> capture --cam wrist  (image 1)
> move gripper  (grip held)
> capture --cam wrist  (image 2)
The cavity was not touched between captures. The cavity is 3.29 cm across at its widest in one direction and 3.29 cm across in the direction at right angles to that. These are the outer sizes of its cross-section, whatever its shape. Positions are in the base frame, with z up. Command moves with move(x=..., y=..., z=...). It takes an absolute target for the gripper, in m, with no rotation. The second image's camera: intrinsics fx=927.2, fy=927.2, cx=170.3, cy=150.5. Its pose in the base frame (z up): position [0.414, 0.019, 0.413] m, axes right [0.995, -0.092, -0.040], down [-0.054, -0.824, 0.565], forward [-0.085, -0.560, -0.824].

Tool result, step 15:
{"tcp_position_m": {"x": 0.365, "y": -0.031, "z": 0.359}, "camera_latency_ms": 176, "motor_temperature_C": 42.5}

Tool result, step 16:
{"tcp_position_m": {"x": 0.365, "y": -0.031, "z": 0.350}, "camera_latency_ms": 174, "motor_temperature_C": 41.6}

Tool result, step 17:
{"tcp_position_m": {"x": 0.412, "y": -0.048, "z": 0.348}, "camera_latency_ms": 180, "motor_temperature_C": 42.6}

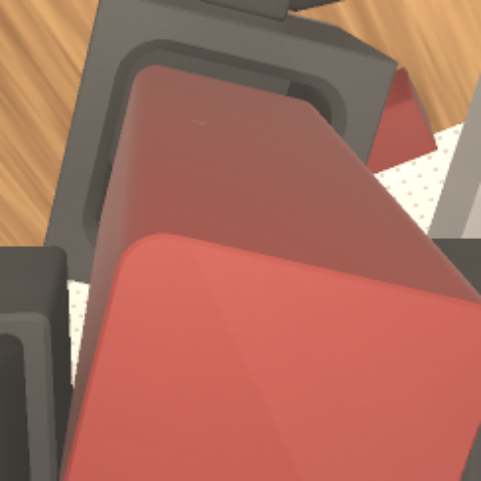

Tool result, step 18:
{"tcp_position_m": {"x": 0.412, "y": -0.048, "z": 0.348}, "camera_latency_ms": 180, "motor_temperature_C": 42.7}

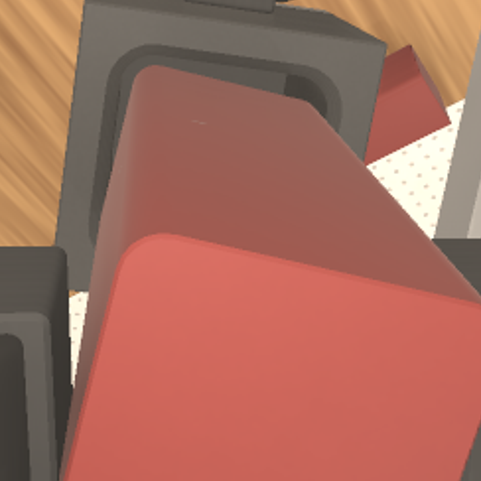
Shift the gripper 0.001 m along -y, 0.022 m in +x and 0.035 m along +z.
move(x=0.434, y=-0.049, z=0.383)
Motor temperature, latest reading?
42.7 C
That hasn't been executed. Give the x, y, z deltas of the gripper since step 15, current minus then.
{"x": 0.047, "y": -0.017, "z": -0.011}
